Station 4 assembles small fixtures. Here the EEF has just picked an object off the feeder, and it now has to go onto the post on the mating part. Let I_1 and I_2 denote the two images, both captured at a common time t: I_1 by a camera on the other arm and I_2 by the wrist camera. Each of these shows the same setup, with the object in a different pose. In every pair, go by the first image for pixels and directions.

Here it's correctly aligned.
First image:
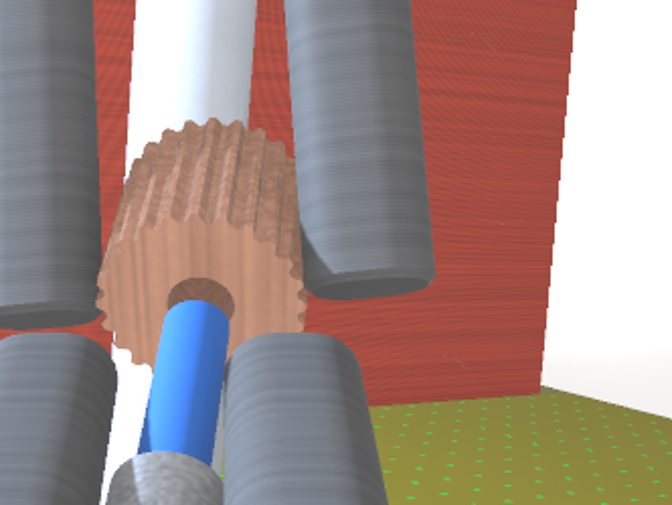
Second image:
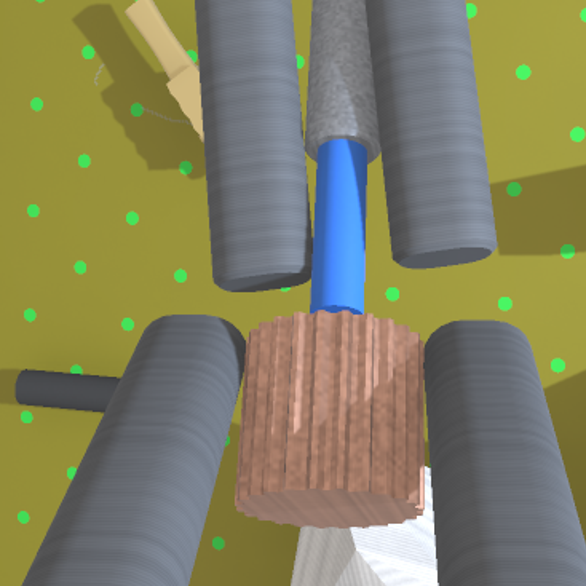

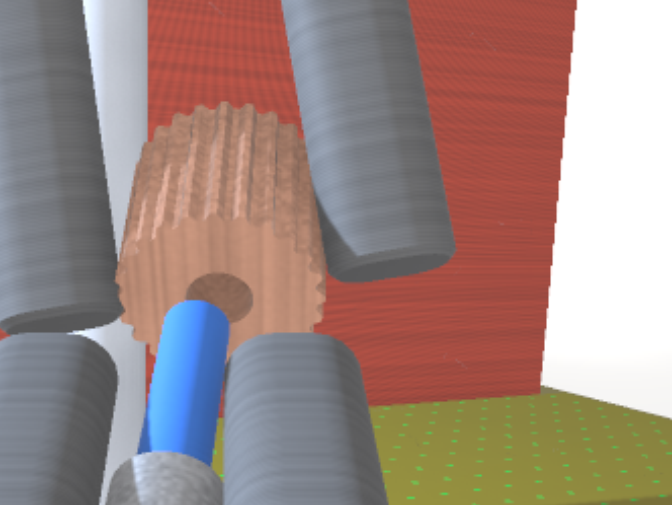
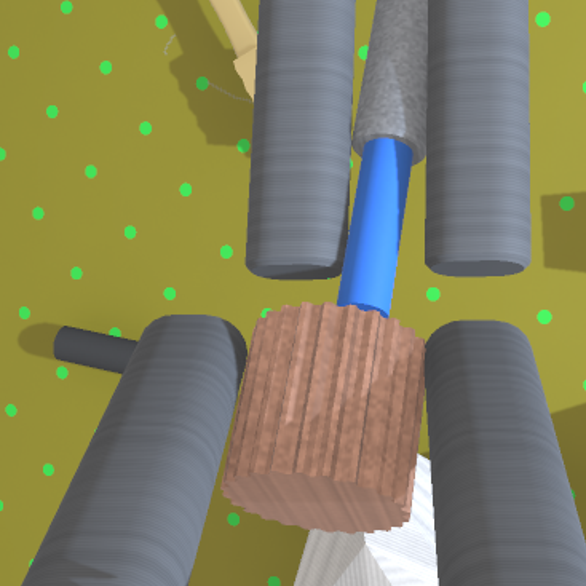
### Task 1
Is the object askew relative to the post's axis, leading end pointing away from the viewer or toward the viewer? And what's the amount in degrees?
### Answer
5 degrees away

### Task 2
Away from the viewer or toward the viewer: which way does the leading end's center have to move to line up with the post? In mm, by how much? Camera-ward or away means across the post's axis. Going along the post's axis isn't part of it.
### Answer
0.7 mm away

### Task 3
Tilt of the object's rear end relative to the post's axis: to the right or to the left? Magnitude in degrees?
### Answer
2 degrees left
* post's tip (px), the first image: [196, 327]
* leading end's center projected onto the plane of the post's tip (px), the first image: [215, 324]
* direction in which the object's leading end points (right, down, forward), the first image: [-0.05, 0.65, -0.76]
